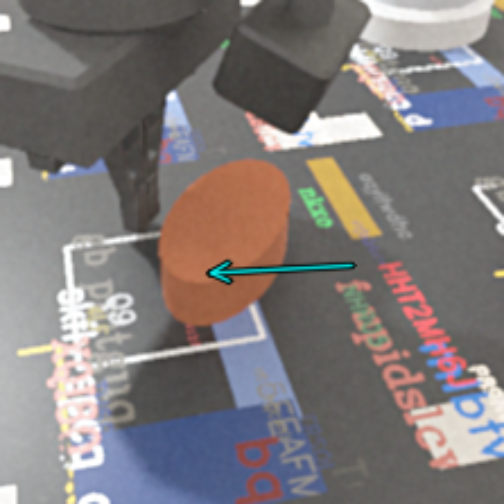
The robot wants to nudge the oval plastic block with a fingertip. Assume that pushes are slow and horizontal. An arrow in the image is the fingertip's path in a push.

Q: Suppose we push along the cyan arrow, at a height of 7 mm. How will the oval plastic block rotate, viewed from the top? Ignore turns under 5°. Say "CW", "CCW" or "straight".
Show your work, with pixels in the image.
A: The push goes from (352, 265) to (211, 273).
In the image, it goes mostly left.
The center of mass is at (227, 236). Projected to the push's height, it's at (227, 243).
The push's line passes below the center of mass.
Pushing left, below the center of mass, turns it clockwise.
Answer: CW
